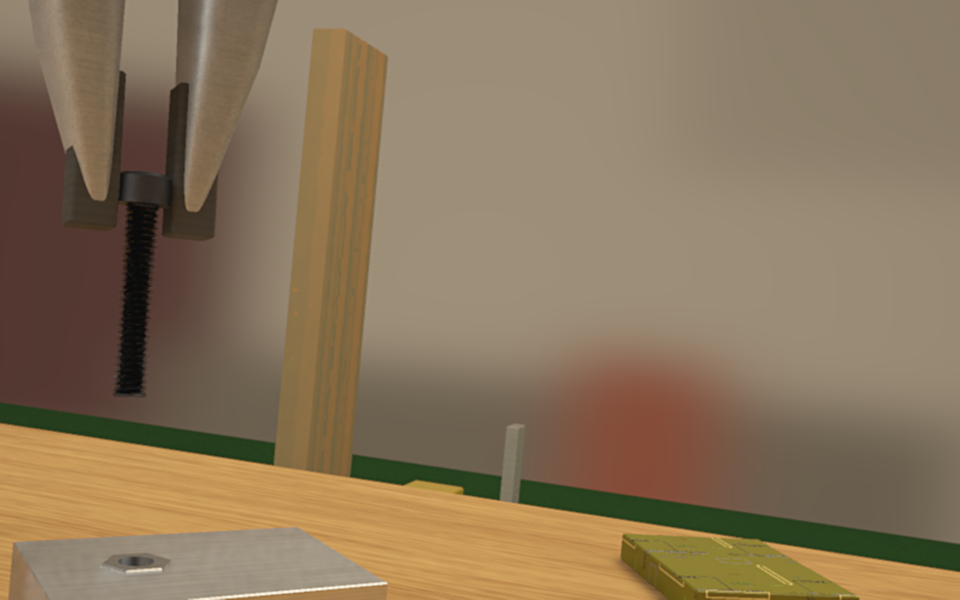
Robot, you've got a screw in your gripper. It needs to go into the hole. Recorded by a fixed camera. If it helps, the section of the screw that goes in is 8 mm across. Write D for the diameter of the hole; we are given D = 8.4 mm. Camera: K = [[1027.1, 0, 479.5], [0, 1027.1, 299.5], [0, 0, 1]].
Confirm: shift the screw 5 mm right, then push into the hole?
No. Swing the screw's top 3° to the near side, pivoting on its lower end. Then make that move, and push it straight in.

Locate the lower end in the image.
[129, 396]

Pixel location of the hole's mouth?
[136, 561]

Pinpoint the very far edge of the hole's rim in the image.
[136, 556]

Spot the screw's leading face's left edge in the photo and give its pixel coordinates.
[112, 395]

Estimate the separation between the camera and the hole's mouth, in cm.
26.4 cm

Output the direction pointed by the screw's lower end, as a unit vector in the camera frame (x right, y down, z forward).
[-0.06, 1.00, -0.04]

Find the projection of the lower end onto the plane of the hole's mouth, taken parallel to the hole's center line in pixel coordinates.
[114, 561]

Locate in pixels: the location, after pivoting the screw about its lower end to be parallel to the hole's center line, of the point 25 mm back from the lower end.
[138, 290]

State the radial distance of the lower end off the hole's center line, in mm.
5 mm
